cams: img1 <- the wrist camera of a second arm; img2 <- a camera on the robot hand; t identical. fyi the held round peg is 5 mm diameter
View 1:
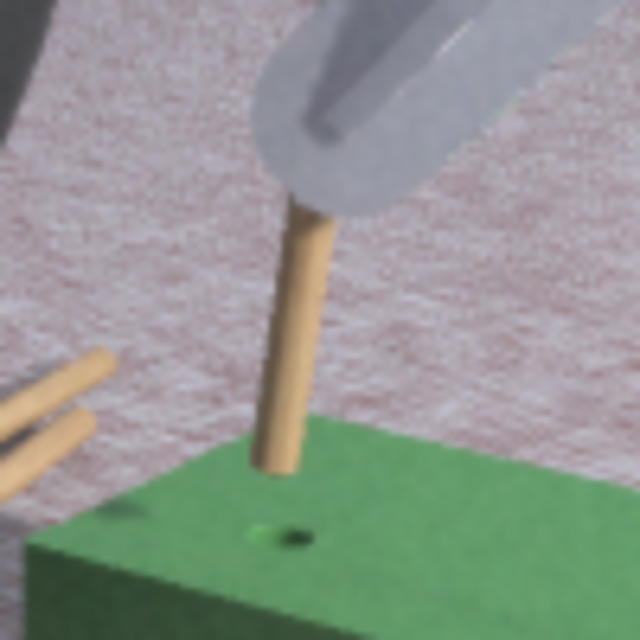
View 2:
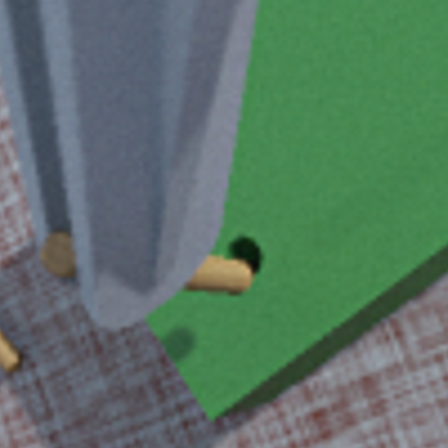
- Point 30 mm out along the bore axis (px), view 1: x=293, y=251

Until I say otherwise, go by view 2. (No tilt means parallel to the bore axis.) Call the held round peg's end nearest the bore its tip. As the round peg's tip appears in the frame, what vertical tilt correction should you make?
Tip tilted up
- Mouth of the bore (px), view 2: x=242, y=258
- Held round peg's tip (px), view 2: x=237, y=278
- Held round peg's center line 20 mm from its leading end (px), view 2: x=178, y=270
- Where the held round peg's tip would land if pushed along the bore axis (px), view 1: x=268, y=549
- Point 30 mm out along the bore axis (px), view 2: x=142, y=262
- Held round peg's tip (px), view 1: x=272, y=467
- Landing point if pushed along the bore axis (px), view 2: x=261, y=276

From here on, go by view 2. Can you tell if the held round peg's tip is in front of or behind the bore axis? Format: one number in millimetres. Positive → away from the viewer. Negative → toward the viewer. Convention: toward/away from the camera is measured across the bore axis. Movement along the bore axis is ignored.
-3.2

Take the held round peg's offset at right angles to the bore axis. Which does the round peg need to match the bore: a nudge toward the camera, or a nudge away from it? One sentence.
It needs a nudge away from the camera.
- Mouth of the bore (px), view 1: x=281, y=535
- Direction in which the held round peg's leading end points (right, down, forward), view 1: [-0.14, 0.95, 0.26]
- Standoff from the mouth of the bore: 8.7 mm

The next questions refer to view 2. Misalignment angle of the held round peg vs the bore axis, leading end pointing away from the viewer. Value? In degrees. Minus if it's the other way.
4

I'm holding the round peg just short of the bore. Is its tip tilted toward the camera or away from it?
Away from the camera.

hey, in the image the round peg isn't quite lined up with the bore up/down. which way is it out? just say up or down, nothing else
down

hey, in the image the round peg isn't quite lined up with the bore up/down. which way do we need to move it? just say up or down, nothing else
up

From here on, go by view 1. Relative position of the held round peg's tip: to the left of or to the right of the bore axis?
Left

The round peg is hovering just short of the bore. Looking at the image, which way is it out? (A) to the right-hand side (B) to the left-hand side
B
